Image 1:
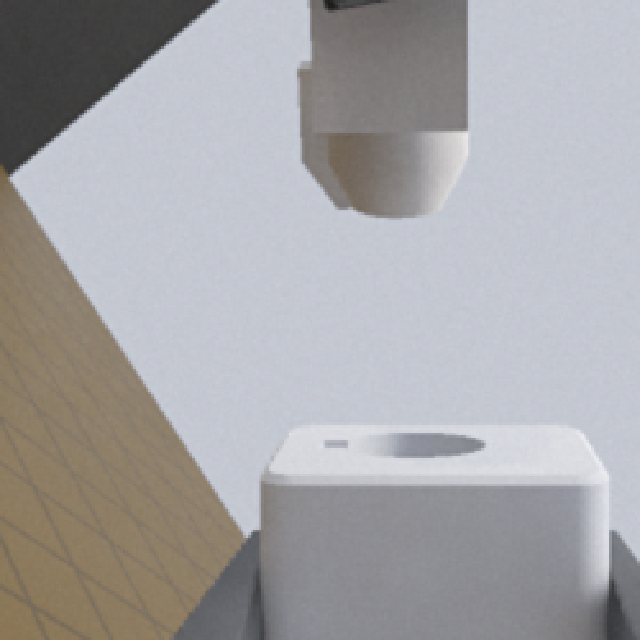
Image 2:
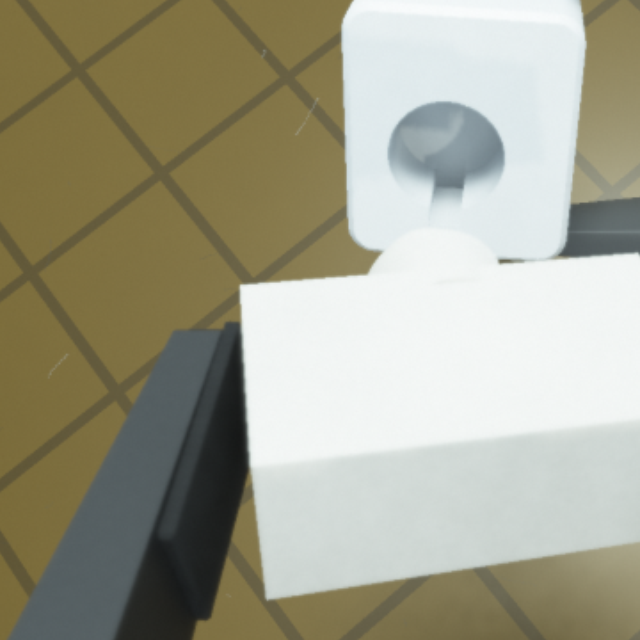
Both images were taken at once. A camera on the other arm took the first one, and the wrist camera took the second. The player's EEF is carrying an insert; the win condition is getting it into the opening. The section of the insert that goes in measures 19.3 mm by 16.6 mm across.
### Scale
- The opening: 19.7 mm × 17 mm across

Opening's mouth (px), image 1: (415, 444)
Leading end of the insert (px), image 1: (397, 205)
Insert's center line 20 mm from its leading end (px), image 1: (394, 35)
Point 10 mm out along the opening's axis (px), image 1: (415, 361)
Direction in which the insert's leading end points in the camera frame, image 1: [0.01, 0.94, 0.34]
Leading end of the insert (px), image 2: (425, 267)
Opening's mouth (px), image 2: (446, 157)
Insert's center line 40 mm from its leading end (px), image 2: (505, 489)
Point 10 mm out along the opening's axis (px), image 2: (440, 187)
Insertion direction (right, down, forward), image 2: [0.01, -0.54, 0.84]
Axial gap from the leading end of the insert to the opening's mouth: 28.5 mm
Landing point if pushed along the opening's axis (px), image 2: (443, 170)
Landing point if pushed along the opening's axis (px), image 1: (398, 443)
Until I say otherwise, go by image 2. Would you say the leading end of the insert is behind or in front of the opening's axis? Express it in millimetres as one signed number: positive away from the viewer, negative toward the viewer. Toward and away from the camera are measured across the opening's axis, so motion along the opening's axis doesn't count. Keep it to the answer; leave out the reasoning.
+2.1
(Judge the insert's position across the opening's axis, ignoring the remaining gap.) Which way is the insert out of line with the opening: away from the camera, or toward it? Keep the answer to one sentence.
It is out of line away from the camera.
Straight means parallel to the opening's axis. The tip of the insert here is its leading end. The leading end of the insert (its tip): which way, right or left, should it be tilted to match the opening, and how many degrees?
Right, 15°
